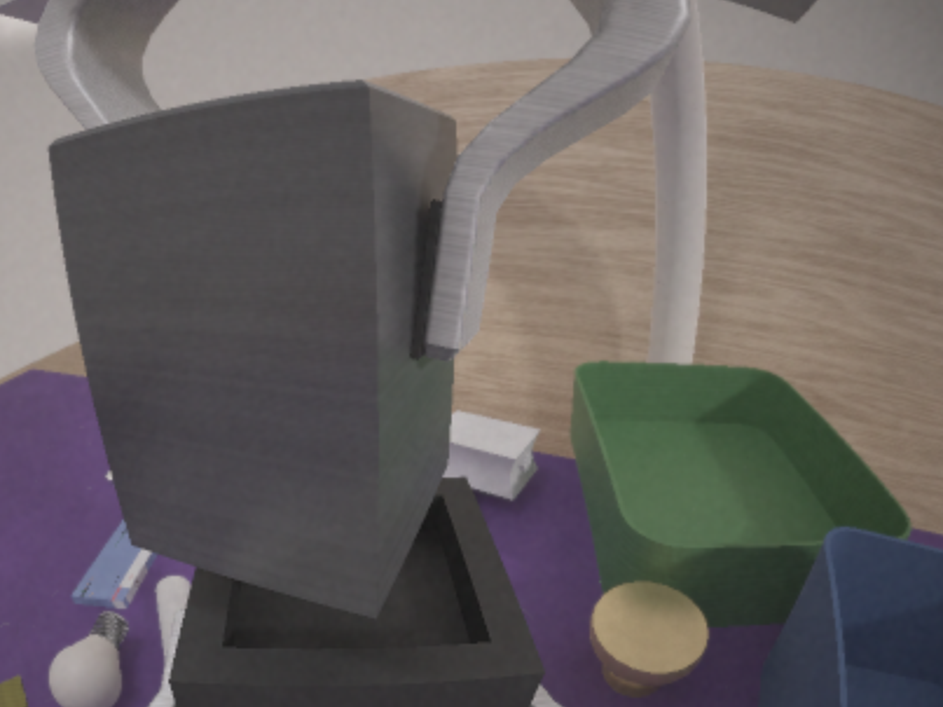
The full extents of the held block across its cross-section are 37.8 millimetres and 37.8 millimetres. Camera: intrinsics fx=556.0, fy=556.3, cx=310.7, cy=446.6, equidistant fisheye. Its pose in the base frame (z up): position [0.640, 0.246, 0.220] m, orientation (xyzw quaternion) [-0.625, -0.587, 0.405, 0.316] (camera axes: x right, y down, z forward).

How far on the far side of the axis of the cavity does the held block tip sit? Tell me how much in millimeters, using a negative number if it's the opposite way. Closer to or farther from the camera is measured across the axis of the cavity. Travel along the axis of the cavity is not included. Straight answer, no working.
-0.4

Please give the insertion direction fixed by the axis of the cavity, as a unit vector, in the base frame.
[-0.01, -0.14, -0.99]

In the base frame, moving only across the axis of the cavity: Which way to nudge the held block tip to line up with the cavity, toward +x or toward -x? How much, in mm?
0.2 mm -x

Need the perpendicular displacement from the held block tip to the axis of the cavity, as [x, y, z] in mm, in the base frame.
[-0.2, 8.2, -1.1]

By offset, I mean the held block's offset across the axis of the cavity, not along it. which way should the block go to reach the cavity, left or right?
right

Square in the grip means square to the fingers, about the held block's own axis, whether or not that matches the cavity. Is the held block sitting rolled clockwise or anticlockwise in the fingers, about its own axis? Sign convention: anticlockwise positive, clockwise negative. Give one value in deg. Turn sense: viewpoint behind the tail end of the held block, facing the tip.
0

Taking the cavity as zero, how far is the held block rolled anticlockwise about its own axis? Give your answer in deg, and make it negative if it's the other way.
-25

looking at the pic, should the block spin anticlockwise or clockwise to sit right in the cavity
anticlockwise

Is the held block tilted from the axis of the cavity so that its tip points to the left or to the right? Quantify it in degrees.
3° right

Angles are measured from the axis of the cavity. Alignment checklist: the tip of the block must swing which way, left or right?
left

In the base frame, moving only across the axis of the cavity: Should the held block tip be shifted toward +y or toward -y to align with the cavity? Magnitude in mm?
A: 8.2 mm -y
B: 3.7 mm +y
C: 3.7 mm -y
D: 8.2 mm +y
D

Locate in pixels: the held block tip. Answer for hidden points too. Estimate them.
(301, 507)

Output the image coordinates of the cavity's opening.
(351, 560)

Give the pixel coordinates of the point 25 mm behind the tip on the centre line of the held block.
(289, 354)

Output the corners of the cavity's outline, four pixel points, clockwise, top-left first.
(246, 495), (442, 494), (491, 642), (221, 647)

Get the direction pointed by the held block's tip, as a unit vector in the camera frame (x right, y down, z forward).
[0.06, 0.87, 0.48]

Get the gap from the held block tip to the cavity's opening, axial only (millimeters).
10.9

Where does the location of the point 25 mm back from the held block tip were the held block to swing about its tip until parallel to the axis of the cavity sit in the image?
(300, 354)

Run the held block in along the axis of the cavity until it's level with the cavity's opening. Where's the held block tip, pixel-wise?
(302, 560)
